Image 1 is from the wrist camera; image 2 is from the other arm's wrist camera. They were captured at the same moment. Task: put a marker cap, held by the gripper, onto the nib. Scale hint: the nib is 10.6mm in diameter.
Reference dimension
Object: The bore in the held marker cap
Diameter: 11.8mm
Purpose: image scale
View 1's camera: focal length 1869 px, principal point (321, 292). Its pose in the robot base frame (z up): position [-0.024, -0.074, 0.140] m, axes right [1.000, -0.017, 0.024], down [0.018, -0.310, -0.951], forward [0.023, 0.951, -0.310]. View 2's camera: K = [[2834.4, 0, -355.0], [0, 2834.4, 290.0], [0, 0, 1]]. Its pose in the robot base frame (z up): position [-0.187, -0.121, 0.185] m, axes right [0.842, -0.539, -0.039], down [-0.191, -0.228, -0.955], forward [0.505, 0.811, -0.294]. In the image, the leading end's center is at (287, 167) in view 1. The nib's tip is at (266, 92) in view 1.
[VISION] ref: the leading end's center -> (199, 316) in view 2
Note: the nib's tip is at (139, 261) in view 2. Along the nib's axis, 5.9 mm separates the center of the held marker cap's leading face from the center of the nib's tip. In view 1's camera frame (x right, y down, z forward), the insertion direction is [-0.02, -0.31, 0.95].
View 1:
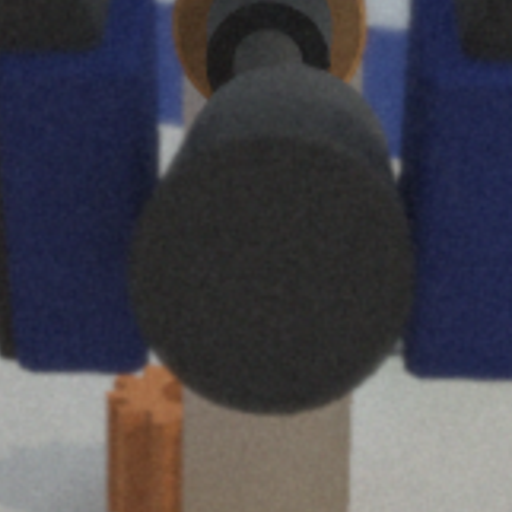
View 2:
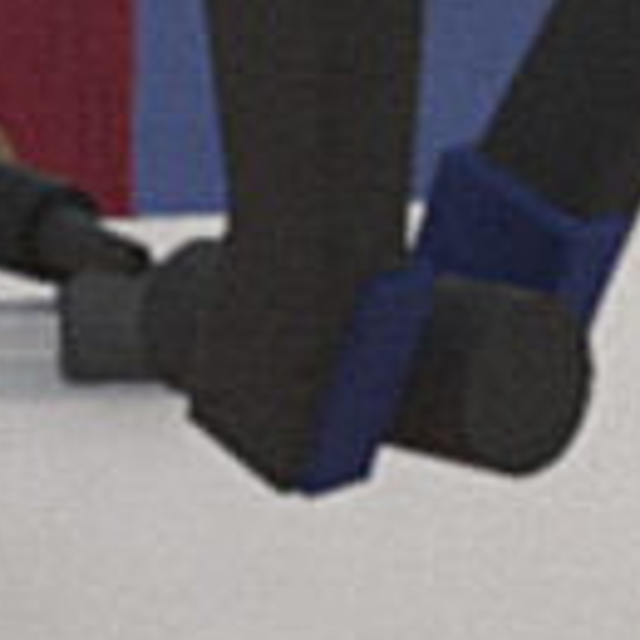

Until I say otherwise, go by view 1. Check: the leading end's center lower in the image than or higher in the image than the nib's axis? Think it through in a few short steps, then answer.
Leading end at (287, 167), nib at (266, 92)
Gap along the axis ≈ 5.9 mm
Pushed straight on, it lands at (287, 146)
Its miss has a component of 54.1 px down in the image
Scale that way ≈ 13.76 px/mm
Offset = 54.1 / 13.76 = 3.9 mm
Answer: lower
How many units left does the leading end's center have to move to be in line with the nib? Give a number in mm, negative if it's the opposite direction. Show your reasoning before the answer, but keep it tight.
Leading end at (287, 167), nib at (266, 92)
Gap along the axis ≈ 5.9 mm
Pushed straight on, it lands at (287, 146)
Its miss has a component of 20.8 px right
Scale that way ≈ 14.06 px/mm
Offset = 20.8 / 14.06 = 1.5 mm
Answer: 1.5
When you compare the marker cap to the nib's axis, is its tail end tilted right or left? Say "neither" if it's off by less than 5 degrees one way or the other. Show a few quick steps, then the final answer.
Leading end at (287, 167)
30 mm back along its center line: (275, 251)
If it were straight, that would be at (287, 306)
The difference has a component of 11.7 px left
At about 18.87 px/mm, that's 11.7 / 18.87 = 0.6 mm
Its tail end leans asin(0.6 / 30) = 1° that way, so its leading end points right
Answer: neither
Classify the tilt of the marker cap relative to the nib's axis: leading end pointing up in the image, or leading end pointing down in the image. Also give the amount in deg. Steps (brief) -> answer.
Leading end at (287, 167)
30 mm back along its center line: (275, 251)
If it were straight, that would be at (287, 306)
The difference has a component of 53.5 px up in the image
At about 17.98 px/mm, that's 53.5 / 17.98 = 3.0 mm
Its tail end leans asin(3.0 / 30) = 6° that way, so its leading end points down in the image
Answer: down, 6 degrees
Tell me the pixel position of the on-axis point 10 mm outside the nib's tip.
(264, 124)
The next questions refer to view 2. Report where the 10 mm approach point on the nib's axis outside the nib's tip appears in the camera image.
(220, 287)
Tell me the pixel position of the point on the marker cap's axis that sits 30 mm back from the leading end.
(463, 372)
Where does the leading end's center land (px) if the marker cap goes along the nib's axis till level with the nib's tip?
(152, 300)
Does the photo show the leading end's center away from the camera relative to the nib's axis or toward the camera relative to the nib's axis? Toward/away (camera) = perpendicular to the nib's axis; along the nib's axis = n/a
away
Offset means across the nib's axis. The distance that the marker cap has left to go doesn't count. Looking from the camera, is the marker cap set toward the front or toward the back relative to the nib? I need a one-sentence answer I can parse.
It is set toward the back.
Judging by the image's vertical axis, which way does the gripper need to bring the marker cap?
Up
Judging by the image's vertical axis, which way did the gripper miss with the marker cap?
Down
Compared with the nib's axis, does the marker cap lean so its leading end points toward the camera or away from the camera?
away
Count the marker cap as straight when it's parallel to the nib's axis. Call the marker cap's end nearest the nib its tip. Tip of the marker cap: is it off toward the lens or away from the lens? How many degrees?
Away from the lens, 4°
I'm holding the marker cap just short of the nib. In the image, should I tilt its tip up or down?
Up
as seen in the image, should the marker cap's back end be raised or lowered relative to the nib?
it should be lowered.
